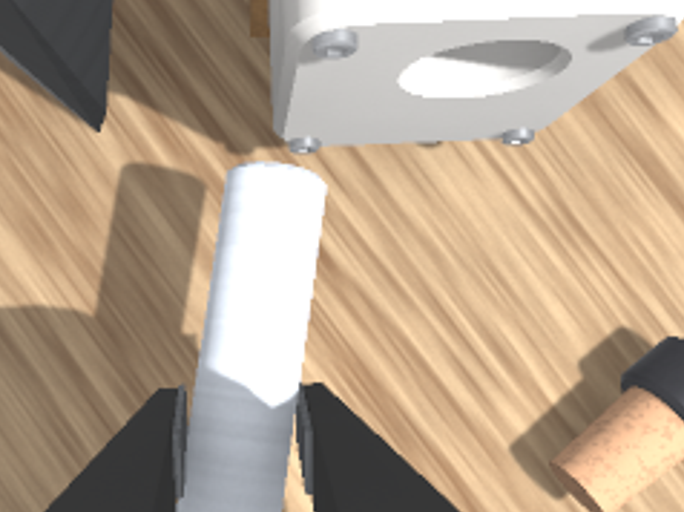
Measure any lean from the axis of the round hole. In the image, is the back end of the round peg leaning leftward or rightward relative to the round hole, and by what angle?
Leftward, 10°

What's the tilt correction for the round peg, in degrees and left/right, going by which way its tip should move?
10° left

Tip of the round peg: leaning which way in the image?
Right

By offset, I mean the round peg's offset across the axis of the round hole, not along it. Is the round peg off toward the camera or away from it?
away

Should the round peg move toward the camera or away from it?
toward

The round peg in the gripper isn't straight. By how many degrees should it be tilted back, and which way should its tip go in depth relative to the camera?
5°, tip toward the camera

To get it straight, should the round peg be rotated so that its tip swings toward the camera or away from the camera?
Toward the camera

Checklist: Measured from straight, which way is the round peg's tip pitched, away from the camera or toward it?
The tip is pitched 5° away from the camera.

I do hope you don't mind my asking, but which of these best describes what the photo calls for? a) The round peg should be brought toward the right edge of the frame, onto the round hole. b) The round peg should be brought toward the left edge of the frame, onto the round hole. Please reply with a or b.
a

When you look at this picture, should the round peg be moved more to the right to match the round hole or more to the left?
right

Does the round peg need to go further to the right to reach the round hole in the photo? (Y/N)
Y
